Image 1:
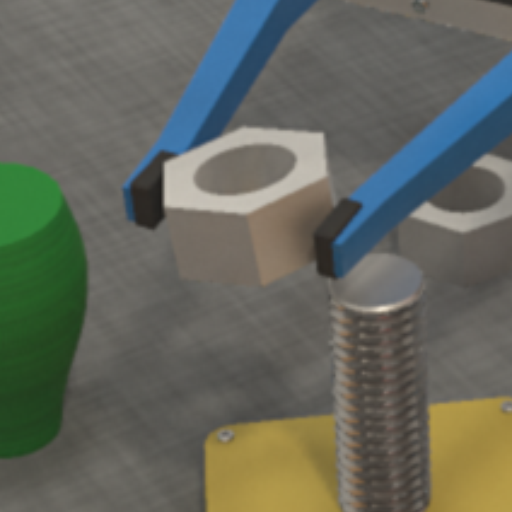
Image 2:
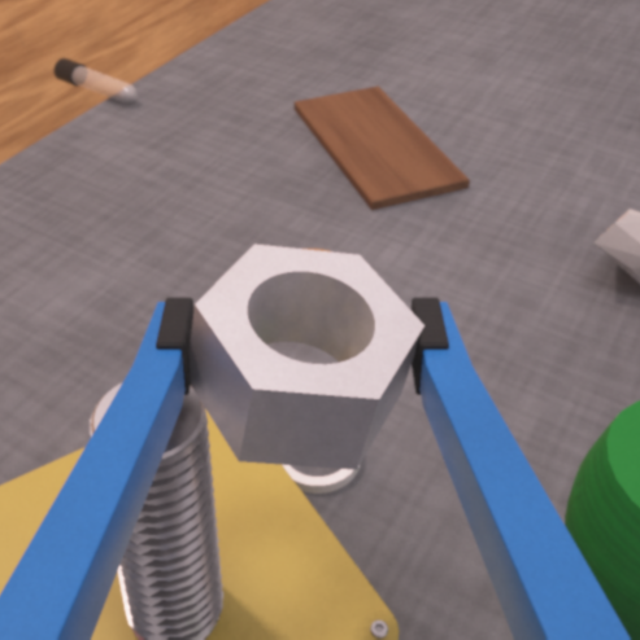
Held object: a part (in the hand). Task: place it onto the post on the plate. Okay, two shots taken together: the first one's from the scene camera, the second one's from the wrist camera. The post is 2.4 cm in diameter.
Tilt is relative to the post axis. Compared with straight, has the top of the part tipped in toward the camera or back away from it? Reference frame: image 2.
It has tipped 3 degrees in toward the camera.
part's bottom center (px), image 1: (260, 241)
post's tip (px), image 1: (376, 280)
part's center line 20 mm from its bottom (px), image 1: (245, 170)
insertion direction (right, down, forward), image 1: [-0.05, 0.87, 0.49]
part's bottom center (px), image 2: (294, 386)
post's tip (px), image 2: (148, 413)
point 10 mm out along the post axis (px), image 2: (143, 379)
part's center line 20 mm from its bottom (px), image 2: (311, 316)
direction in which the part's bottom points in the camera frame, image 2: [-0.16, 0.81, 0.57]
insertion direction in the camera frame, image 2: [0.00, 0.83, 0.55]
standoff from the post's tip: 0.0048 m
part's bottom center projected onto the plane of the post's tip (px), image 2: (294, 402)
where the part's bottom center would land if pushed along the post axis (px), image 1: (261, 257)
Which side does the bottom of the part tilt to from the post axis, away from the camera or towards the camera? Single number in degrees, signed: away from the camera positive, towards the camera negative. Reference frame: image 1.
-6
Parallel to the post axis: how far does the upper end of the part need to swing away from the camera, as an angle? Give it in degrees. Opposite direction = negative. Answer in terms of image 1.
-6
